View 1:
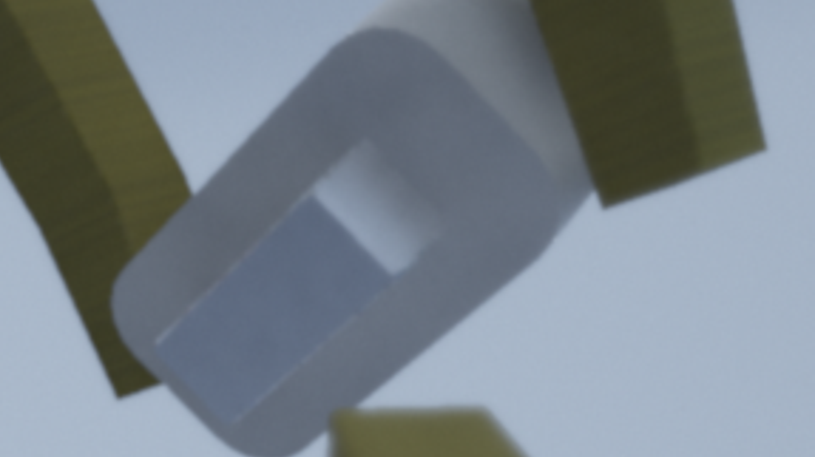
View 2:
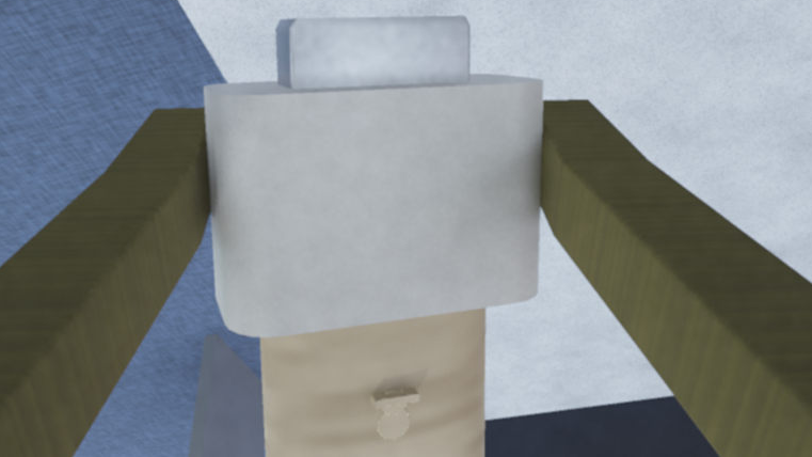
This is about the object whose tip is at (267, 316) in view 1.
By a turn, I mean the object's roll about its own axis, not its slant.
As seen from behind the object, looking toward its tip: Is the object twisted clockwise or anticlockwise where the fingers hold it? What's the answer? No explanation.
clockwise
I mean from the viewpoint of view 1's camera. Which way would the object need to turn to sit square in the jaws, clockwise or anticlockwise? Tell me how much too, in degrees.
16° clockwise
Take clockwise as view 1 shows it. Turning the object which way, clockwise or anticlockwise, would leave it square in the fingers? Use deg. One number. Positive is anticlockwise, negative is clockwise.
-16
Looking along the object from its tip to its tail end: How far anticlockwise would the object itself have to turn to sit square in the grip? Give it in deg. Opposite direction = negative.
-16
